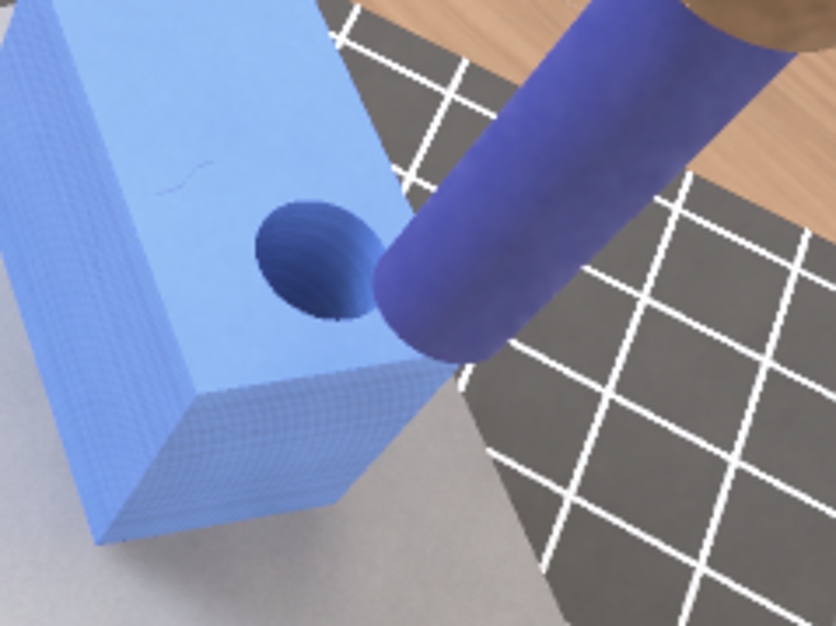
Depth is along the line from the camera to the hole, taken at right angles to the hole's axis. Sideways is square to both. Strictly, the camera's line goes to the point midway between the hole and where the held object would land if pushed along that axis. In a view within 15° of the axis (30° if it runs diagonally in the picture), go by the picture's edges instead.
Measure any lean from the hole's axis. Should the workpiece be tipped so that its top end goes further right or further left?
left
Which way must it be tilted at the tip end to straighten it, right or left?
right
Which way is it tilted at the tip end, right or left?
left
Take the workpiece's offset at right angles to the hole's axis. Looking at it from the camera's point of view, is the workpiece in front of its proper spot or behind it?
front
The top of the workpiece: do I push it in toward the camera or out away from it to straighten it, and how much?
In toward the camera, 2 degrees
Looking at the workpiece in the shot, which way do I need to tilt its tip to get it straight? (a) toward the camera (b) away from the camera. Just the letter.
b
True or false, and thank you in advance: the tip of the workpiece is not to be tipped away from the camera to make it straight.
False
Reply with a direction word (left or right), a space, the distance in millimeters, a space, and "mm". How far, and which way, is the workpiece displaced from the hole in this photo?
right 13.8 mm
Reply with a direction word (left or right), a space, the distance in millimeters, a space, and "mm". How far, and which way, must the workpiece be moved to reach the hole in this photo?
left 13.8 mm
